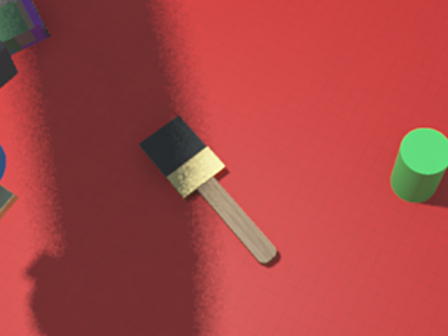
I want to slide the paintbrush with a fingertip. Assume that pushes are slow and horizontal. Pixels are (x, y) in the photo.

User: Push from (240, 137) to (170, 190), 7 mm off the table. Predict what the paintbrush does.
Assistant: It slides, and turns counterclockwise by about 35° (seen from above).
